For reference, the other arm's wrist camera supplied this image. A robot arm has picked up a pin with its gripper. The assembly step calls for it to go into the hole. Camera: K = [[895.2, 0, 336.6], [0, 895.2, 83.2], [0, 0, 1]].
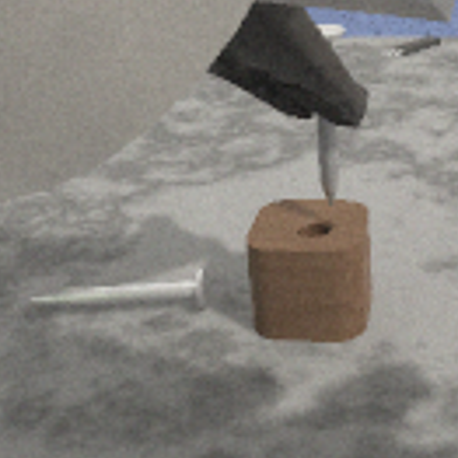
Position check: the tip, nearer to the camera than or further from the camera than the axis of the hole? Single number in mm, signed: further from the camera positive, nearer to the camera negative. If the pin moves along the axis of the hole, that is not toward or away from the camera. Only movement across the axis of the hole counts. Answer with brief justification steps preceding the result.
Tip at x=331, y=206, hole at x=313, y=227
Gap along the axis ≈ 3.9 mm
Pushed straight in, it lands at x=332, y=222
Its miss has a component of 4.2 px further from the camera
Scale that way ≈ 2.01 px/mm
Offset = 4.2 / 2.01 = 2.1 mm
=> 2.1
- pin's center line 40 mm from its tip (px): x=321, y=32
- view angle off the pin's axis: 64 degrees
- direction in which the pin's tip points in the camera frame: [0.05, 0.95, 0.32]
